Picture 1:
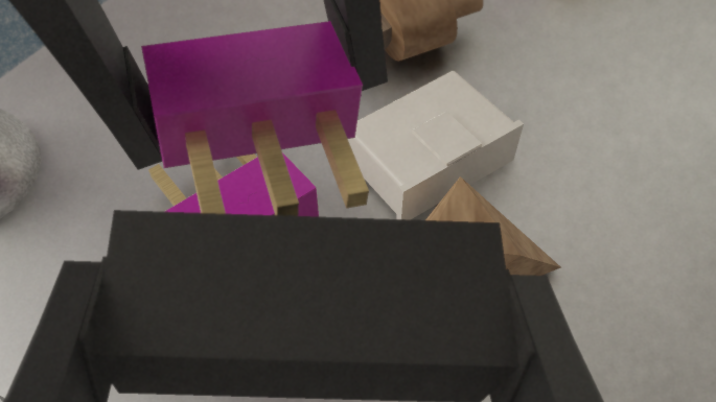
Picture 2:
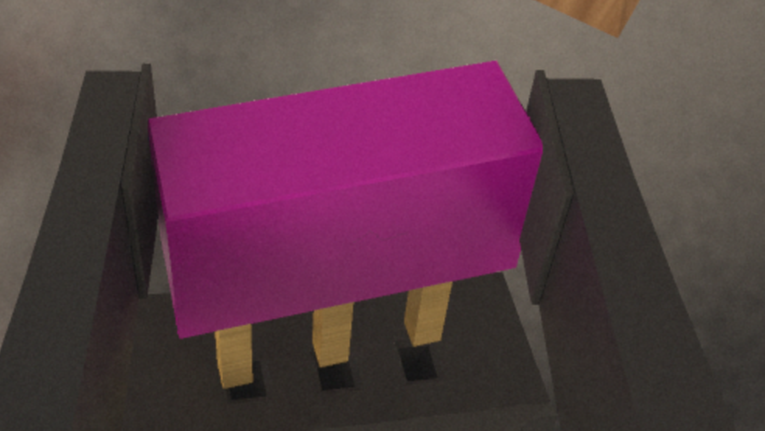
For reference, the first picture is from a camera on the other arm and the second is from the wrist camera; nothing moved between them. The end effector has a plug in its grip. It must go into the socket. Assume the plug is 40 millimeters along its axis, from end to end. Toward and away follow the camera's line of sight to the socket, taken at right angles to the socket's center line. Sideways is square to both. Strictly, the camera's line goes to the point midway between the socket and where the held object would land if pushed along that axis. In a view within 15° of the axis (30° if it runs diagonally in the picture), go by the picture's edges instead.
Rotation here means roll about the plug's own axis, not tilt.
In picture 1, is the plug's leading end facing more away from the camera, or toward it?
Toward
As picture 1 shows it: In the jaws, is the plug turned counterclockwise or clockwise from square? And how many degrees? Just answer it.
15° clockwise
